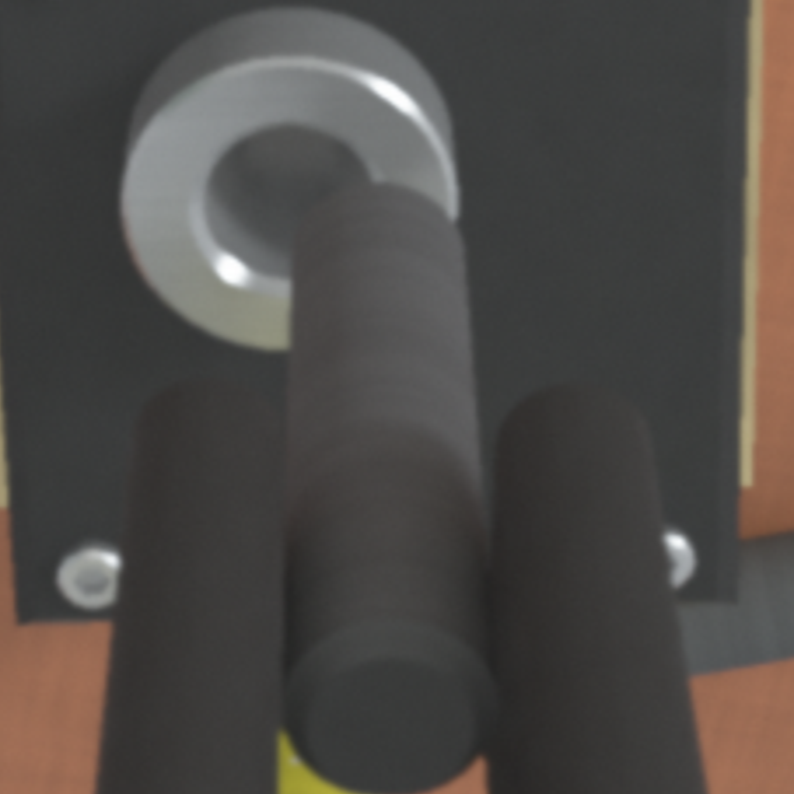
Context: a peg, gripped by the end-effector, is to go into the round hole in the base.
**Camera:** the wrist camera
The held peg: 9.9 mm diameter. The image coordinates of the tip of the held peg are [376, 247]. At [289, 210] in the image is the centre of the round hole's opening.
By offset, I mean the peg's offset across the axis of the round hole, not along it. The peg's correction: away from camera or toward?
Away from the camera.
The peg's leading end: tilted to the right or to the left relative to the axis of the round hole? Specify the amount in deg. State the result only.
0.0°
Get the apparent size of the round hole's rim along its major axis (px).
175
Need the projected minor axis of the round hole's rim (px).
153
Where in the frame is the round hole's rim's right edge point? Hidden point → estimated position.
[377, 209]
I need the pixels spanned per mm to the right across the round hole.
16.8
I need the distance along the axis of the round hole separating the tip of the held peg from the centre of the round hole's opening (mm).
6
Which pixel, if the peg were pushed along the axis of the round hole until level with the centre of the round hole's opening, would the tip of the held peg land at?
[375, 190]
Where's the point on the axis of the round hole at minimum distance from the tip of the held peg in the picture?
[288, 267]
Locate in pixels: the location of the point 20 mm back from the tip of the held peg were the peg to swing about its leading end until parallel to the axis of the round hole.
[382, 456]
